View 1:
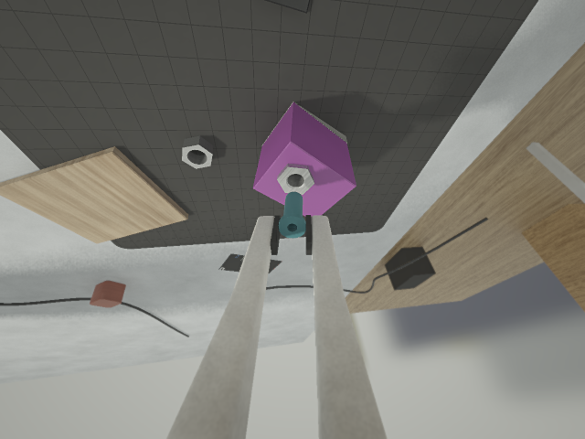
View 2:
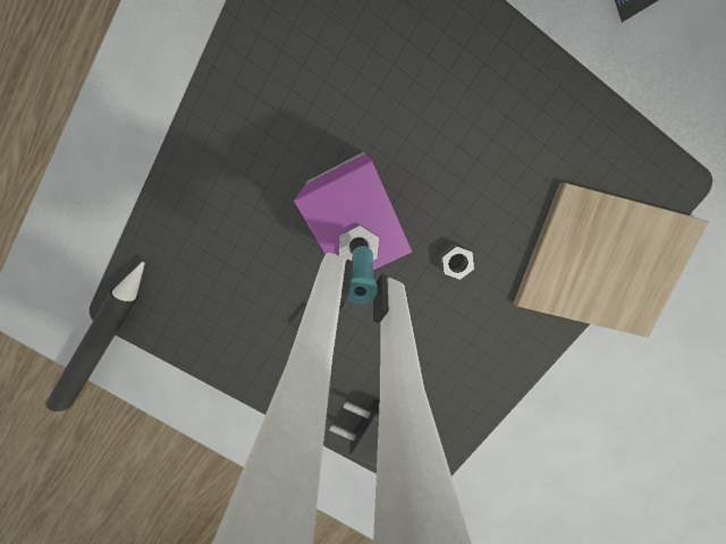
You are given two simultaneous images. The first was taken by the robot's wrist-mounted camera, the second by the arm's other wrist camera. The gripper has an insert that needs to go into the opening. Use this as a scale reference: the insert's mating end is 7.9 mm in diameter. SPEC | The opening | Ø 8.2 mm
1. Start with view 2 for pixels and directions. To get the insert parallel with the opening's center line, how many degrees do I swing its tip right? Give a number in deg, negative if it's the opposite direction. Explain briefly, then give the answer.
Tip at (362, 255)
20 mm back along its center line: (360, 288)
If it were straight, that would be at (366, 278)
The difference has a component of 7.4 px left
At about 3.15 px/mm, that's 7.4 / 3.15 = 2.3 mm
Its tail end leans asin(2.3 / 20) = 7° that way, so its tip points right
=> -7

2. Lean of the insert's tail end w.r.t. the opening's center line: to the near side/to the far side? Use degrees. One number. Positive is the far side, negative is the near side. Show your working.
Tip at (362, 255)
20 mm back along its center line: (360, 288)
If it were straight, that would be at (366, 278)
The difference has a component of 9.6 px to the far side
At about 2.8 px/mm, that's 9.6 / 2.8 = 3.4 mm
Its tail end leans asin(3.4 / 20) = 10° that way, so its tip points to the near side
=> 10

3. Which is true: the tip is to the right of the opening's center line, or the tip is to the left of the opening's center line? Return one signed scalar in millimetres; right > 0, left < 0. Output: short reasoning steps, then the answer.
Tip at (362, 255), opening at (358, 247)
Gap along the axis ≈ 11.1 mm
Pushed straight in, it lands at (361, 245)
Its miss has a component of 2.8 px right
Scale that way ≈ 2.45 px/mm
Offset = 2.8 / 2.45 = 1.1 mm
=> 1.1
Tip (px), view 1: (294, 199)
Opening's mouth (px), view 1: (295, 181)
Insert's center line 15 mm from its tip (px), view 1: (292, 218)
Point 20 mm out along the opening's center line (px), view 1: (294, 211)
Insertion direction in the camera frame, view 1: [0.02, -0.74, 0.67]
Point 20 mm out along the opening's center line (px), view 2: (361, 267)
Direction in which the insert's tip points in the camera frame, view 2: [0.02, -0.58, 0.81]
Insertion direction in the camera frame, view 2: [-0.08, -0.42, 0.90]
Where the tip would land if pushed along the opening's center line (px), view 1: (294, 183)
